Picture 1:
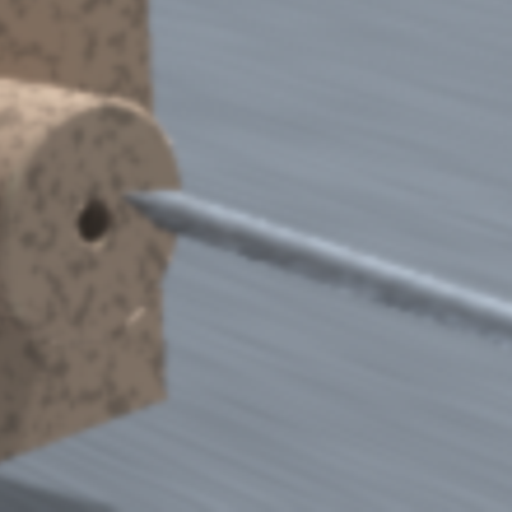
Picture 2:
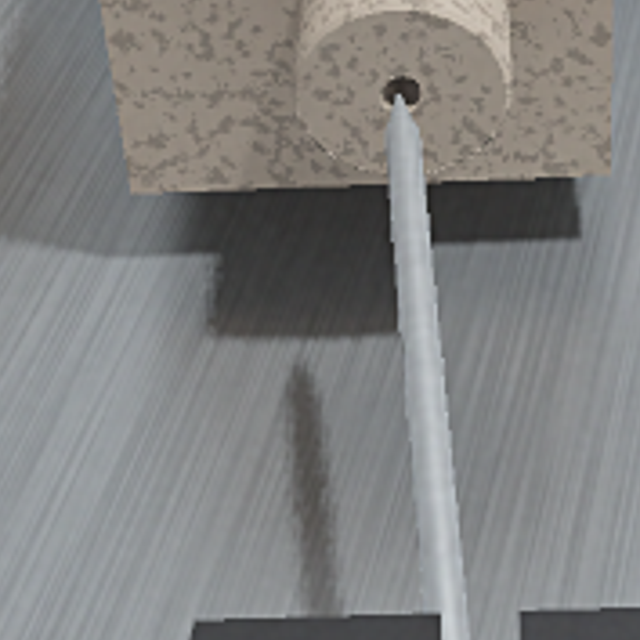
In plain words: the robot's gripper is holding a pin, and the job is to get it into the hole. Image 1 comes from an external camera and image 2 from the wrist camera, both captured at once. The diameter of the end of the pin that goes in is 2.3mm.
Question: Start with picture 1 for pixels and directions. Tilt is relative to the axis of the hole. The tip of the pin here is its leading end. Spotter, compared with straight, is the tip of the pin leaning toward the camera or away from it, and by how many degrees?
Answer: Toward the camera, 7°
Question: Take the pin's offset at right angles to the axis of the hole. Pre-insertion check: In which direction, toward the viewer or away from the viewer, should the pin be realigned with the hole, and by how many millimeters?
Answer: Away from the viewer, 1 mm
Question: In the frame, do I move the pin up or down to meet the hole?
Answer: down
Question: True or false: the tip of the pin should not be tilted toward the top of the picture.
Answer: True
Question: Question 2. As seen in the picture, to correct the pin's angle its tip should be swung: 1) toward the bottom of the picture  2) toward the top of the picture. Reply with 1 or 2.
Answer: 1
